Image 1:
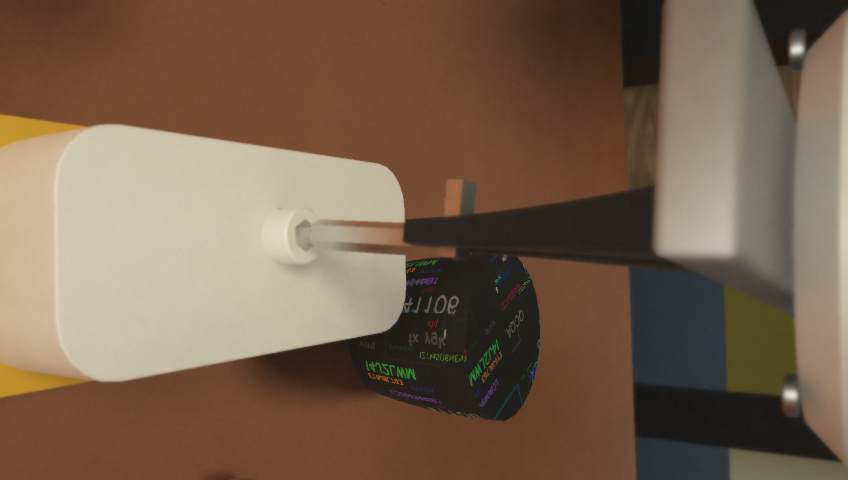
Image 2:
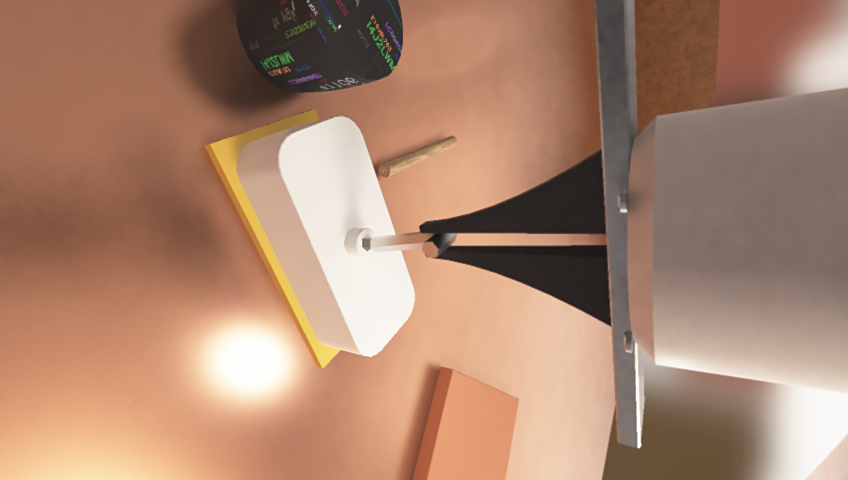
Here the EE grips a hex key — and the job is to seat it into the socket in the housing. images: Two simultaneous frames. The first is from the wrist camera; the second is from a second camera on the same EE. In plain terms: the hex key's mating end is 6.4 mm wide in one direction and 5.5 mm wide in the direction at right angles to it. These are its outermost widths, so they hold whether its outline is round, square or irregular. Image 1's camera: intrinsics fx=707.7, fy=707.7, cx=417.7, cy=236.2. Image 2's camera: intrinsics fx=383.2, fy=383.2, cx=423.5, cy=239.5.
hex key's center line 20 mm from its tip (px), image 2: (416, 240)
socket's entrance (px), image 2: (367, 242)
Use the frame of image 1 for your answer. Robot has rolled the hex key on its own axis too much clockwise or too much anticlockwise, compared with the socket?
clockwise
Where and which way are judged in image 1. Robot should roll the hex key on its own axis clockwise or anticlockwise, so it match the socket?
anticlockwise
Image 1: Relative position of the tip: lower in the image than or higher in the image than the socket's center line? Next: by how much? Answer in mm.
higher, 0.2 mm
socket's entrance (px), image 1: (305, 235)
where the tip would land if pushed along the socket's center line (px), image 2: (367, 244)
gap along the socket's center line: 3.6 mm
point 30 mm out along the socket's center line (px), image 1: (424, 231)
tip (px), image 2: (374, 244)
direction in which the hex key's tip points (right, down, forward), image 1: [-0.87, -0.05, 0.48]
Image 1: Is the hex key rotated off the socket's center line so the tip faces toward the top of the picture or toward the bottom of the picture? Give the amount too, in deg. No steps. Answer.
up, 4°
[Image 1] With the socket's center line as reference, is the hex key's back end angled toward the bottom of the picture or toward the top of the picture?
down
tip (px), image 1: (316, 234)
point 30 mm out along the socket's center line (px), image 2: (430, 244)
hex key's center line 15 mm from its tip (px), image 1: (377, 237)
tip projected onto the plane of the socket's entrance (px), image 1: (303, 234)
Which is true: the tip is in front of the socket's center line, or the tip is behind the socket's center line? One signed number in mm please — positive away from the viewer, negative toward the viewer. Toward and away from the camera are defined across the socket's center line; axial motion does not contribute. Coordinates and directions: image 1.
-0.6
